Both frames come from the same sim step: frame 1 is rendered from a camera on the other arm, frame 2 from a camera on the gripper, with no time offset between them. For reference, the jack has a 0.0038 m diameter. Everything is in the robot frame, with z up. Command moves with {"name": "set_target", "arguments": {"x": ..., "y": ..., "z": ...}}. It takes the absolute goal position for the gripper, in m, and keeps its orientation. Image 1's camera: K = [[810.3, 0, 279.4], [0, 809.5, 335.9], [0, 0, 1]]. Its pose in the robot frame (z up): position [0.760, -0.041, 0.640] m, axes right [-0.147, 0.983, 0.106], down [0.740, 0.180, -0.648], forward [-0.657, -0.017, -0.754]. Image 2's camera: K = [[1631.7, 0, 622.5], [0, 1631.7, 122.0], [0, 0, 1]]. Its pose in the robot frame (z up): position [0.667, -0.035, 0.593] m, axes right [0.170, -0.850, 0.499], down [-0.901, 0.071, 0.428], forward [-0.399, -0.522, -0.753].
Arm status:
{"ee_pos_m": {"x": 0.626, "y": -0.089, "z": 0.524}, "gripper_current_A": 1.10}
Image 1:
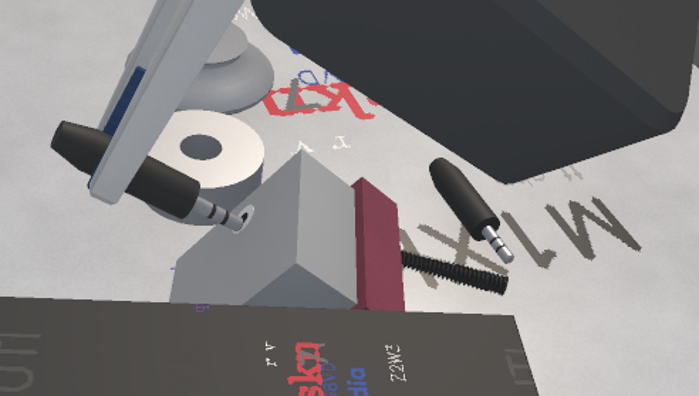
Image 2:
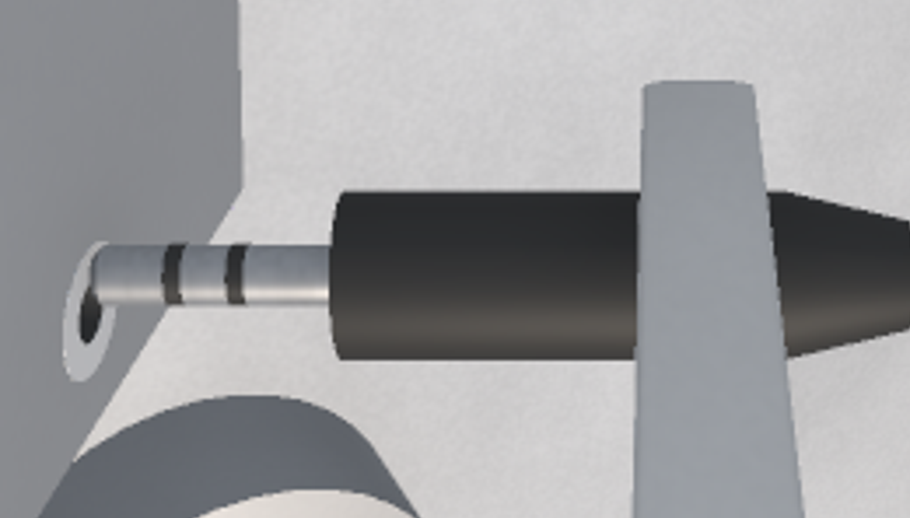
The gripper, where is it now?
{"x": 0.626, "y": -0.089, "z": 0.524}
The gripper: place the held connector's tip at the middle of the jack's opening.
{"name": "set_target", "arguments": {"x": 0.624, "y": -0.089, "z": 0.524}}
